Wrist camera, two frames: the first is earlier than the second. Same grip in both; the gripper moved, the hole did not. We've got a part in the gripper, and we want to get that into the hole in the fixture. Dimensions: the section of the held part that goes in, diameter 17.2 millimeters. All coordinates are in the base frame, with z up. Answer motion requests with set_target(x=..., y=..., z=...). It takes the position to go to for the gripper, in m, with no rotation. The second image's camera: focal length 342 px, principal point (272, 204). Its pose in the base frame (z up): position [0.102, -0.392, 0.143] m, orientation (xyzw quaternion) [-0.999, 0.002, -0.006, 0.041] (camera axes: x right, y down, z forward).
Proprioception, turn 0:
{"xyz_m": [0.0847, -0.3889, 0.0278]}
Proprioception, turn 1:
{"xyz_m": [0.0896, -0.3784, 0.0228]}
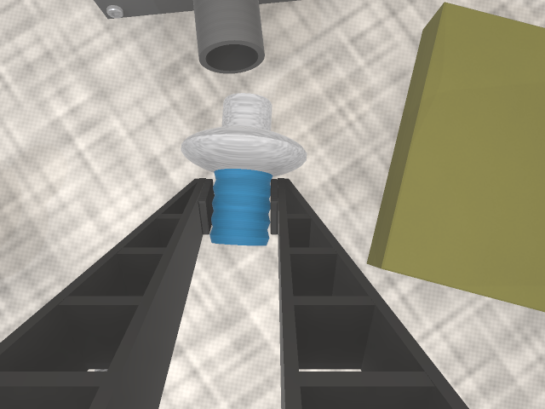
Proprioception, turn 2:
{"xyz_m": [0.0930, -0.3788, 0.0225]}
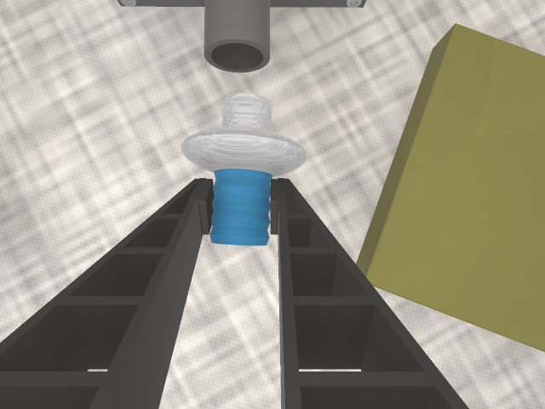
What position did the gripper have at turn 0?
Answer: [0.0847, -0.3889, 0.0278]

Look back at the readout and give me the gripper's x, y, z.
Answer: [0.0930, -0.3788, 0.0225]

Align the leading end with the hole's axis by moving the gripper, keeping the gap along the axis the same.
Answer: set_target(x=0.0890, y=-0.3788, z=0.0205)
